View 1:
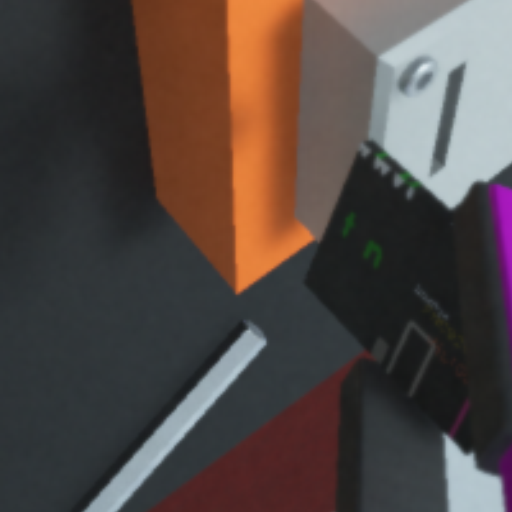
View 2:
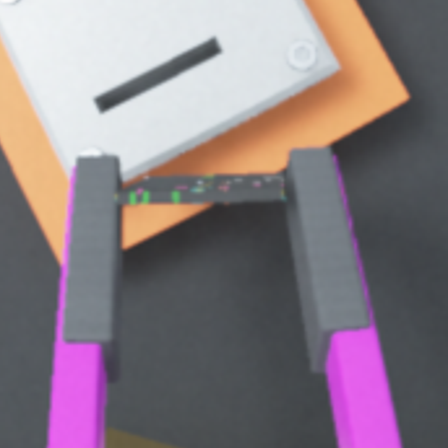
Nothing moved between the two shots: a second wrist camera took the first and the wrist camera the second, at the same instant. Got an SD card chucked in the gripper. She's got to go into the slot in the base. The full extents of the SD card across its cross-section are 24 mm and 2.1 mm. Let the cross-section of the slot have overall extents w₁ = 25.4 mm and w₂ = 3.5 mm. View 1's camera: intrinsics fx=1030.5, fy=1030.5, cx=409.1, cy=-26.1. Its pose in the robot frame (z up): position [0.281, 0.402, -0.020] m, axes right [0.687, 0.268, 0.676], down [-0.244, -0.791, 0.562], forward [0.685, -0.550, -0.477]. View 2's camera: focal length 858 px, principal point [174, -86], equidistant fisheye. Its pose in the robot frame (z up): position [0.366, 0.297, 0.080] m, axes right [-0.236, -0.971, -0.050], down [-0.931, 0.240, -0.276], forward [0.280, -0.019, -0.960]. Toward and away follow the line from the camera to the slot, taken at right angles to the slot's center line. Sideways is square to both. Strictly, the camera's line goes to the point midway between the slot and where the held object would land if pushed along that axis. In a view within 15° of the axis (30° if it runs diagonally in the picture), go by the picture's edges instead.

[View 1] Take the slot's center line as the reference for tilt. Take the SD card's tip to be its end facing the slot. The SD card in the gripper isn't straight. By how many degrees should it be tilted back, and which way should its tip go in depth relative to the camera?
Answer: 5°, tip toward the camera
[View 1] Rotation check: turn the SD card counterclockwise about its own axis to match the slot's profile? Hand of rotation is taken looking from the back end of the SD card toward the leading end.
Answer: yes
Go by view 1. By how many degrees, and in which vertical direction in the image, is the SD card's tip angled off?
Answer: 2° down
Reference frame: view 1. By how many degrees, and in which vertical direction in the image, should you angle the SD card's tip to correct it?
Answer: 2° up
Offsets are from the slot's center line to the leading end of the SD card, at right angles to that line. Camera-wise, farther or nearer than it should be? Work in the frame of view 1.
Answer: Nearer
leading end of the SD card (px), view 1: [336, 212]
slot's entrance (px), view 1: [446, 122]
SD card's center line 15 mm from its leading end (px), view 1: [412, 286]
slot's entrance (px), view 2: [158, 75]
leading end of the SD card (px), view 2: [216, 179]
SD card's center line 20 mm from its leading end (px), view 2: [206, 189]
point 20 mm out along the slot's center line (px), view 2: [149, 64]
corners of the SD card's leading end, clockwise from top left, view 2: [149, 175], [284, 171], [284, 182], [150, 187]
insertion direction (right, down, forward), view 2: [0.05, 0.28, 0.96]
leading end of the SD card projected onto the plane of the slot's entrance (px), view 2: [216, 179]
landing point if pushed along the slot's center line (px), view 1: [330, 206]
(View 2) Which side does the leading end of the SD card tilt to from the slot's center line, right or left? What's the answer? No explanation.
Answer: right
